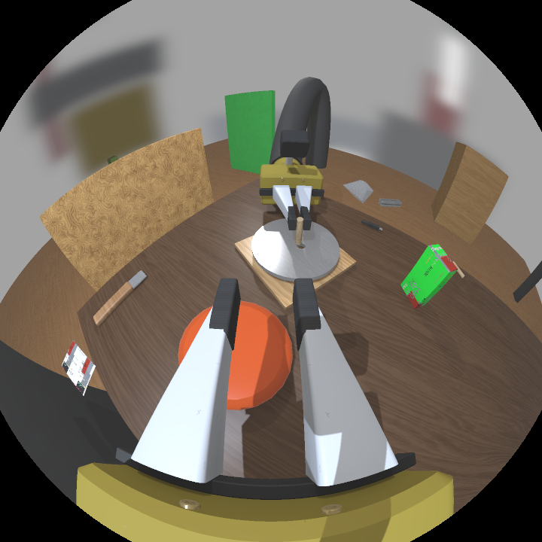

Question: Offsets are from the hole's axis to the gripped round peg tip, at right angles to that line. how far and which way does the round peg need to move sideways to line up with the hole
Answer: 5.0 mm right
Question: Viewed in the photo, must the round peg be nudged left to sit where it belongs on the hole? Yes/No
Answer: No
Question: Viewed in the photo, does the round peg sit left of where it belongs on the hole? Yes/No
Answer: Yes
